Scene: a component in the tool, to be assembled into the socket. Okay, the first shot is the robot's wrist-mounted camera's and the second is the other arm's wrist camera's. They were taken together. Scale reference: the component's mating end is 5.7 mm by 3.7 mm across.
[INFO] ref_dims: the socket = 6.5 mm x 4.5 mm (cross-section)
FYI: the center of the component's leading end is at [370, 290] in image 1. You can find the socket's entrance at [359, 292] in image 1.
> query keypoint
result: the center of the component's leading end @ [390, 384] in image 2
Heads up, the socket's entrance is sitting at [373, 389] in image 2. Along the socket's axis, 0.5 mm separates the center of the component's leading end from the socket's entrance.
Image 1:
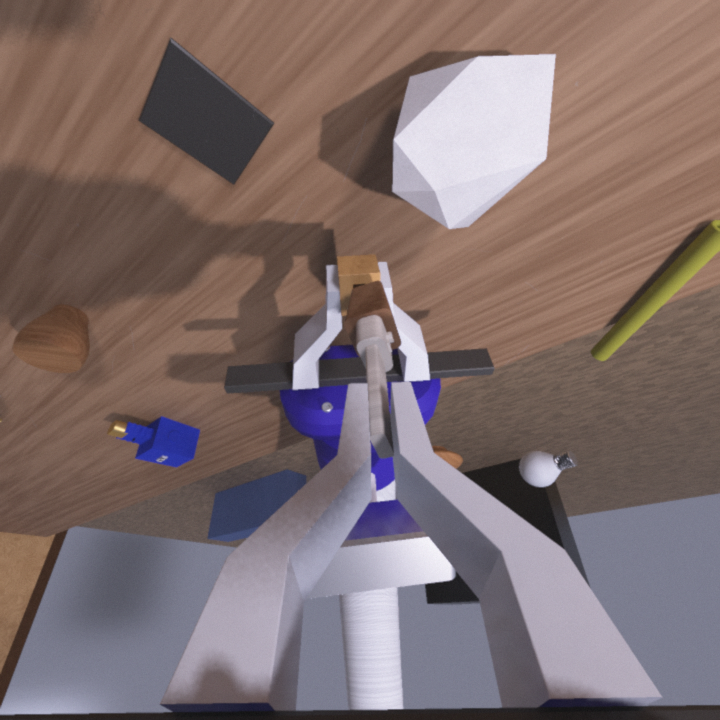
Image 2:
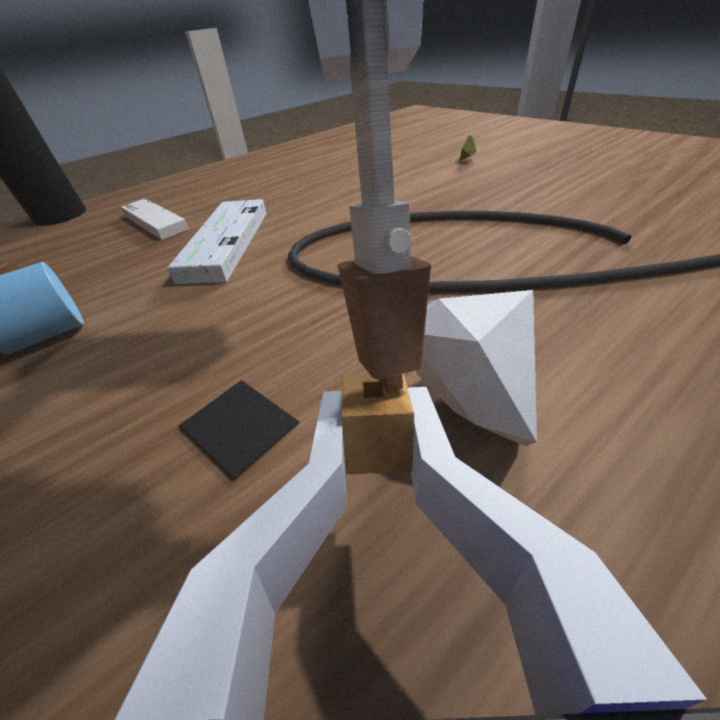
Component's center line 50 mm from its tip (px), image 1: [377, 383]
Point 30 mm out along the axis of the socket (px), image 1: [366, 340]
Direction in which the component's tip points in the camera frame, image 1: [0.00, -0.63, 0.78]
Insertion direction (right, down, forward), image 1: [-0.07, -0.63, 0.78]
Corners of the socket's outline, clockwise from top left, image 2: [363, 382], [382, 381], [384, 396], [364, 397]
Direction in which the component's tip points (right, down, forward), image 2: [0.10, 0.89, 0.45]
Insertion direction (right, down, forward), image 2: [0.04, 0.89, 0.45]
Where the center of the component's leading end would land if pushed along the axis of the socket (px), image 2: [390, 386]
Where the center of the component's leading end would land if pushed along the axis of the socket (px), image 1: [369, 289]

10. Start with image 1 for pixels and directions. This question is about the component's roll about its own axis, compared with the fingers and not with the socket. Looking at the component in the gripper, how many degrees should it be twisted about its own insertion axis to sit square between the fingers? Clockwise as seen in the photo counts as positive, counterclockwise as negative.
18°

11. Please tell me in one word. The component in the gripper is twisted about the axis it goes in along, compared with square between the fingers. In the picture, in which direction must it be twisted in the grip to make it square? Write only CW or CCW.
CW

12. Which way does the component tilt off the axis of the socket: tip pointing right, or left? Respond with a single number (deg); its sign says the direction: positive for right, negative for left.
4

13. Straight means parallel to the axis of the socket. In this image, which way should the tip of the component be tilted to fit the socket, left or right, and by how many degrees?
Left, 4 degrees

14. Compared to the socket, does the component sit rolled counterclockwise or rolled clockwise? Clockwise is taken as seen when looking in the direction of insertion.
Counterclockwise

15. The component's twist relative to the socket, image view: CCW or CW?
CCW

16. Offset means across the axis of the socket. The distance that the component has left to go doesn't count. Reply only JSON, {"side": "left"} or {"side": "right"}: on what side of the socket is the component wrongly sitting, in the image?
{"side": "right"}

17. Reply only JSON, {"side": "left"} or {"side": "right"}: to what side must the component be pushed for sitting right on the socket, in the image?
{"side": "left"}
